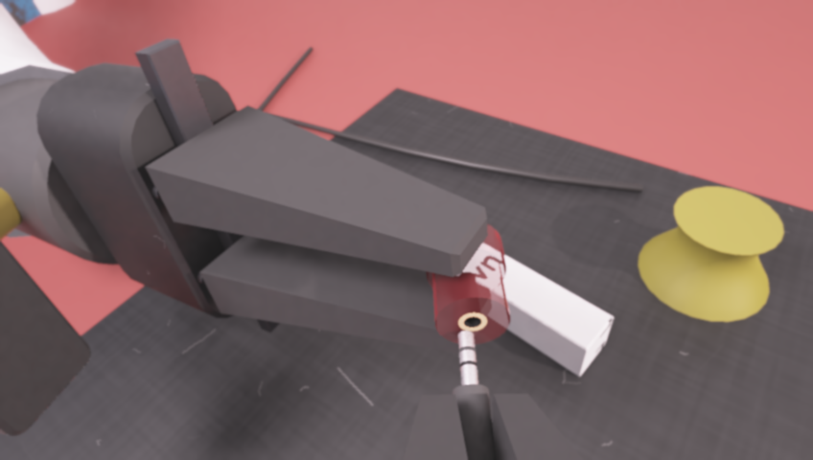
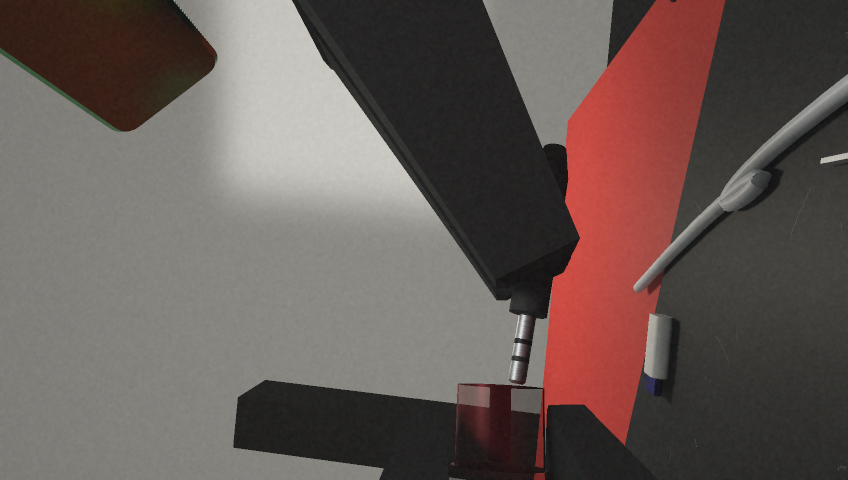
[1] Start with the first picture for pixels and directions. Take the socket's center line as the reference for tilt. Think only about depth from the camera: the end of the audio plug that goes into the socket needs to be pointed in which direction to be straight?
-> Away from the camera

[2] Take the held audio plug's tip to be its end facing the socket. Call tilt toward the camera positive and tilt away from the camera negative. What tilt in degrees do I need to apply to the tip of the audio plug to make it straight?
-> -9°

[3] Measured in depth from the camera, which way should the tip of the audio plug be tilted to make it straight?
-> Away from the camera

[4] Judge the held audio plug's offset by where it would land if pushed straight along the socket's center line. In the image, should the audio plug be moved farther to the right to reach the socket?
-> Yes

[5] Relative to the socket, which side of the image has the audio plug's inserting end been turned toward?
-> Right

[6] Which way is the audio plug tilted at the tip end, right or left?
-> Right

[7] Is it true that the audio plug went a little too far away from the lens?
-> Yes

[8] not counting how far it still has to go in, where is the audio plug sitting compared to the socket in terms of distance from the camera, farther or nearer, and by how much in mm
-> farther, 2.9 mm
